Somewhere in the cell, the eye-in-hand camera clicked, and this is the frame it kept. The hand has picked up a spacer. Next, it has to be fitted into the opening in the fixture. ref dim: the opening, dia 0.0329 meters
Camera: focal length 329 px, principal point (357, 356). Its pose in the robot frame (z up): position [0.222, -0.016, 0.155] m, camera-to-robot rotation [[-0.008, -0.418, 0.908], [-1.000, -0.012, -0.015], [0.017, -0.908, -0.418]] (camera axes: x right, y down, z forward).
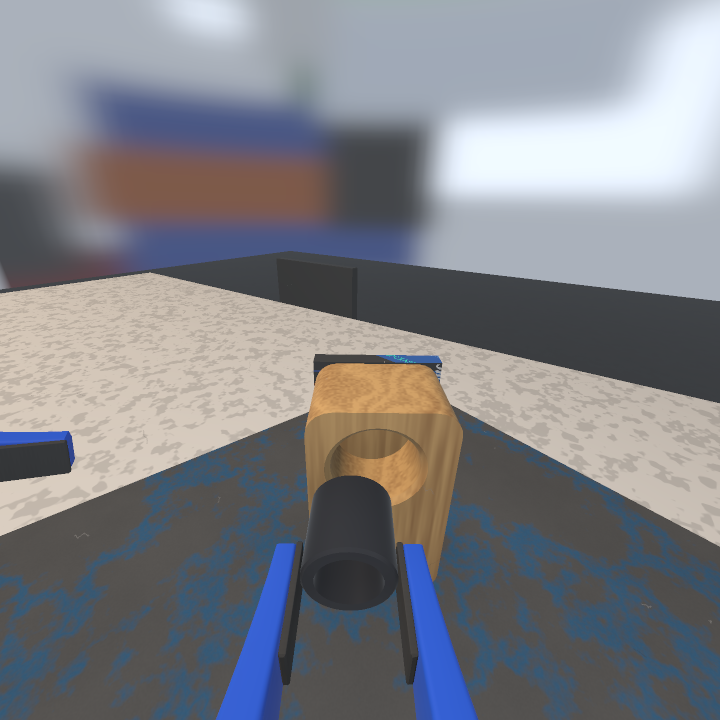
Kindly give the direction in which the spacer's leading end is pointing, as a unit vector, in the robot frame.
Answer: [1.00, -0.02, 0.00]

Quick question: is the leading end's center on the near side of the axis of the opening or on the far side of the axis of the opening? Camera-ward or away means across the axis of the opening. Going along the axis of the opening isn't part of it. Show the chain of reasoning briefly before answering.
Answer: Leading end at (351, 505), opening at (376, 471)
Gap along the axis ≈ 1.9 mm
Pushed straight in, it lands at (351, 501)
Its miss has a component of 29.2 px to the far side
Scale that way ≈ 2.04 px/mm
Offset = 29.2 / 2.04 = 14.3 mm
So: far side

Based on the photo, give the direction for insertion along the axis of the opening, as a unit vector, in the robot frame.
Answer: [1.00, 0.00, 0.00]

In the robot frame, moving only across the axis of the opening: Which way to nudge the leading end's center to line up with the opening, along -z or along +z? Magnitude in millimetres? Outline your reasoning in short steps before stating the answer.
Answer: Move right ≈ 9.2 mm, along [0.00, -1.00, 0.05]
Move to the far side ≈ -14.3 mm, along [0.00, -0.05, -1.00]
z: 9.2 × 0.05 + -14.3 × -1.0 = 14.8 mm
So: +z, 14.8 mm

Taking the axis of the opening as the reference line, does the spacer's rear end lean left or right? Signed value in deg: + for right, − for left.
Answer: -1

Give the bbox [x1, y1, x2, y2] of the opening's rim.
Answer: [330, 433, 422, 504]

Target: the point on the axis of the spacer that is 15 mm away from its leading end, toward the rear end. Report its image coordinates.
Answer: (350, 543)

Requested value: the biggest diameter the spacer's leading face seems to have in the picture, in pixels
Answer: 79 px

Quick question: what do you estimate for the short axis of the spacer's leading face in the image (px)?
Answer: 57 px

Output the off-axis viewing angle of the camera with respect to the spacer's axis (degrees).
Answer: 49 degrees

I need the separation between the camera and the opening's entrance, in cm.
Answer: 12.4 cm

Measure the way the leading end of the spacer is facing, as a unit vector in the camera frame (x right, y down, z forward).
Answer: [0.01, -0.42, 0.91]

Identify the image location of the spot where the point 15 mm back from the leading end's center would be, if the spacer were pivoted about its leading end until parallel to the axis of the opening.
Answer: (351, 543)

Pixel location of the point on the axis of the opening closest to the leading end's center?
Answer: (376, 475)
